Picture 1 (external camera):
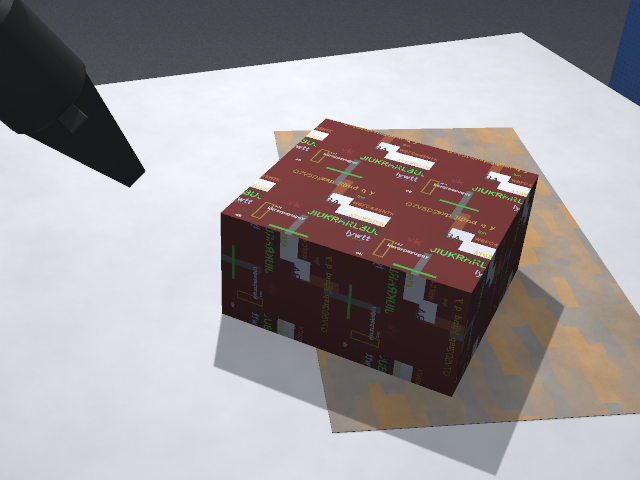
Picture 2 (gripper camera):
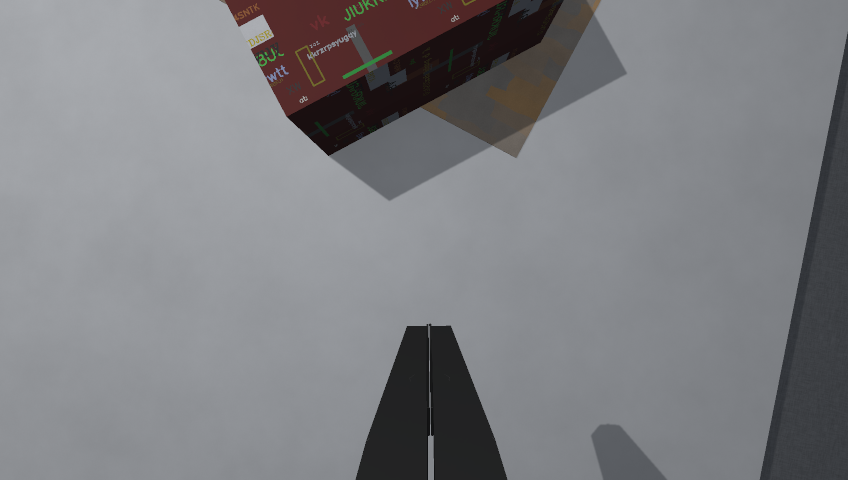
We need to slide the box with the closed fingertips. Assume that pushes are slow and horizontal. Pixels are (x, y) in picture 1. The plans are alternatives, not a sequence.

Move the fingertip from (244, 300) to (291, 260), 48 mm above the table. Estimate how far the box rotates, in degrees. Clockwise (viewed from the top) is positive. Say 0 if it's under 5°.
9

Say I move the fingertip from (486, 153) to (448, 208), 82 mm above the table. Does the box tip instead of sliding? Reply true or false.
false
